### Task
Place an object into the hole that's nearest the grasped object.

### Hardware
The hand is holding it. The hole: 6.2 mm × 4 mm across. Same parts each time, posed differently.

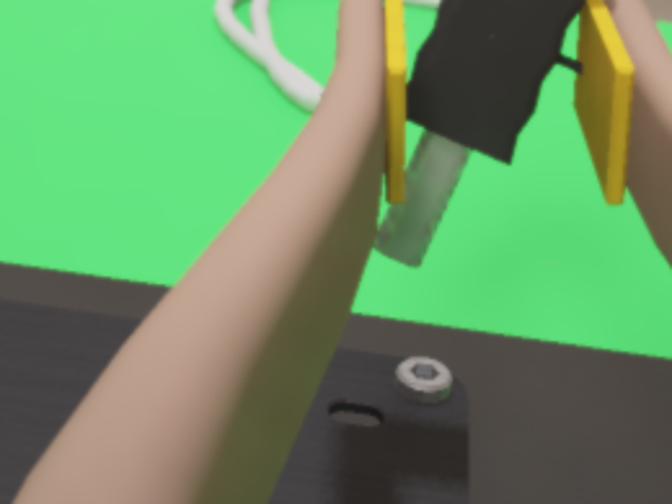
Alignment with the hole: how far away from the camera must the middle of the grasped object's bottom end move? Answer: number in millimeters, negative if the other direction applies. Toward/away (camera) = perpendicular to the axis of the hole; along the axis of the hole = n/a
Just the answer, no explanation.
-0.2
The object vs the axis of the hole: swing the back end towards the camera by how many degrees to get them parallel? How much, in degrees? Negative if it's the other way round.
13
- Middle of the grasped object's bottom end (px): (395,256)

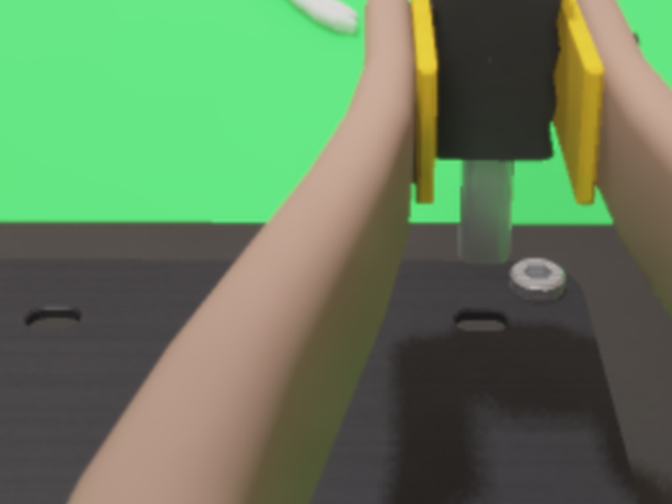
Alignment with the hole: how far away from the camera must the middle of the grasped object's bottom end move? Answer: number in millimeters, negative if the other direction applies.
0.0
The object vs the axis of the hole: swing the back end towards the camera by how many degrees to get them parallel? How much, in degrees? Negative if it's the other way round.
0
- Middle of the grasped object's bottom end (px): (484,256)

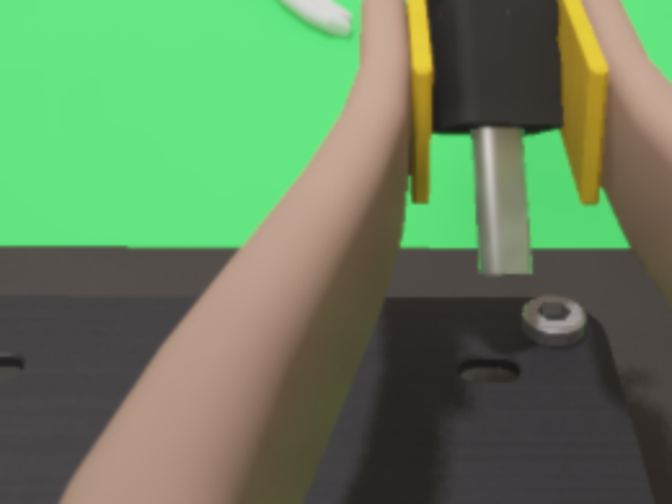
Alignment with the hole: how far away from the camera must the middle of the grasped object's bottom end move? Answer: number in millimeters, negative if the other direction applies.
-6.2
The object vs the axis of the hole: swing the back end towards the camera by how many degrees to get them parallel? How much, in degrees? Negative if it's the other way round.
34
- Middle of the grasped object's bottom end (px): (506,274)

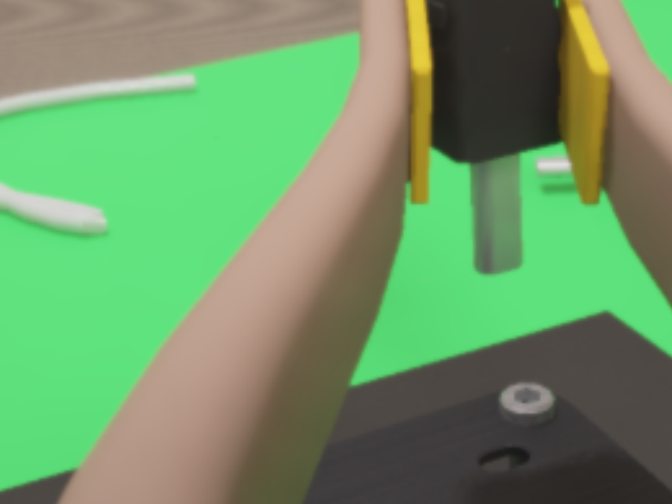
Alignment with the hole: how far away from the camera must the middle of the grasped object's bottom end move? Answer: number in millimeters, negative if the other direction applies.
-0.1
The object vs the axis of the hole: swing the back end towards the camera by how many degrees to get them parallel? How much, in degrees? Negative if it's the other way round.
0
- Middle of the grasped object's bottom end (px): (498,266)

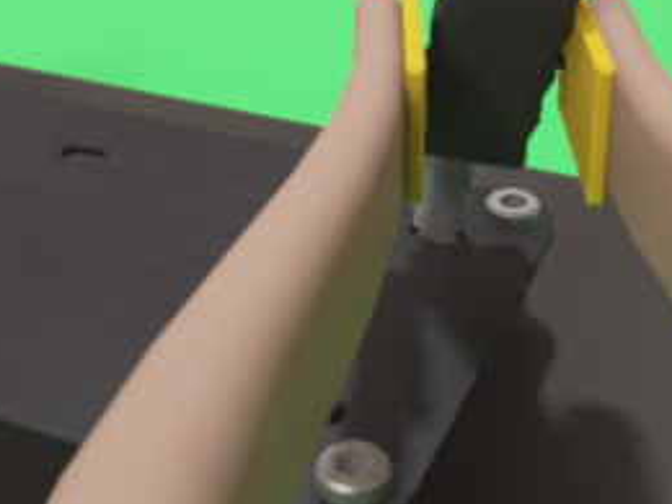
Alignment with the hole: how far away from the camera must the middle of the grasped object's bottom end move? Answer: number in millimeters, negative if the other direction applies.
0.0
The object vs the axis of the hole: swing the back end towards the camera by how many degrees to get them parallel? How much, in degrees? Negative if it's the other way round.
-14
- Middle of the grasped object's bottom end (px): (436,223)

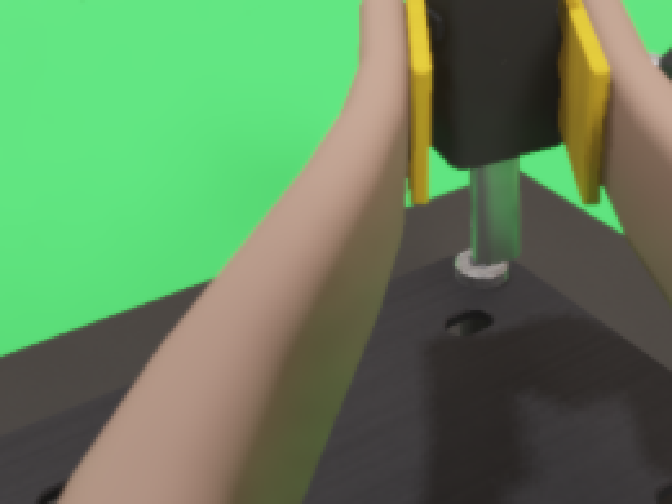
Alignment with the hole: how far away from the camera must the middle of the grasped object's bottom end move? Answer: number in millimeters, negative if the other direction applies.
1.7
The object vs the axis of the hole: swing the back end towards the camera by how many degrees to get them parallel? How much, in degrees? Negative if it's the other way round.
-1
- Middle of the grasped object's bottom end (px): (496,254)

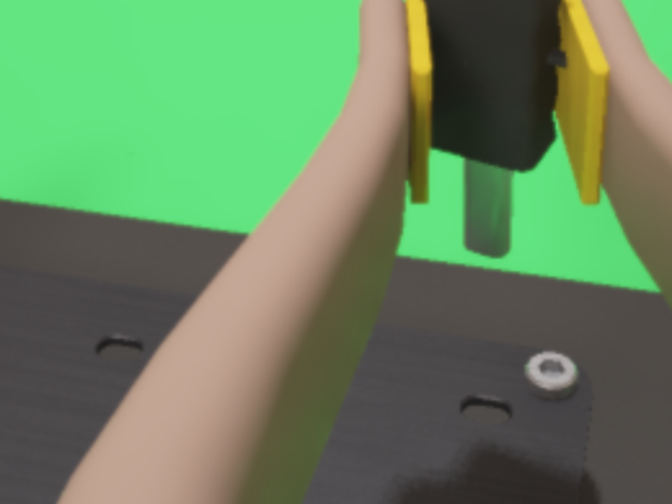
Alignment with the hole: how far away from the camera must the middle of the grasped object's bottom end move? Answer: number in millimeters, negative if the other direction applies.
1.4
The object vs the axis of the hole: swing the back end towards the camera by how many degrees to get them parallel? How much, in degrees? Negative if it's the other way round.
0
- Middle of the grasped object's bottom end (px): (486,246)

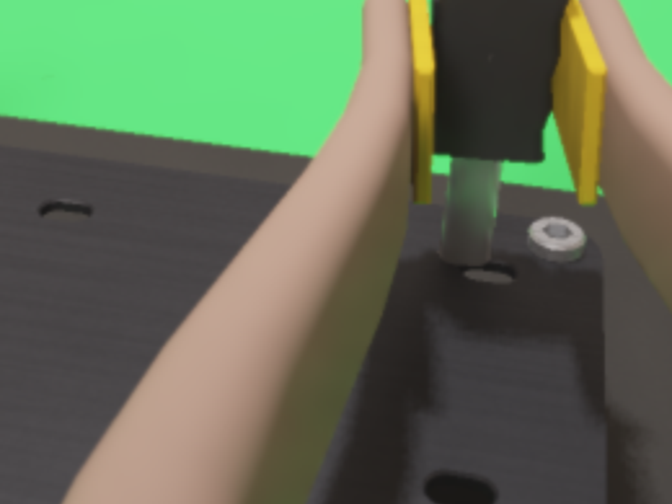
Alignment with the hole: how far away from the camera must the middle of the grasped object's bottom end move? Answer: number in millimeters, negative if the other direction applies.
-1.5
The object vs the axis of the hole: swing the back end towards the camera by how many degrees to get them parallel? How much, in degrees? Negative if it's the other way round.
2
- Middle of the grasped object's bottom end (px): (463,257)
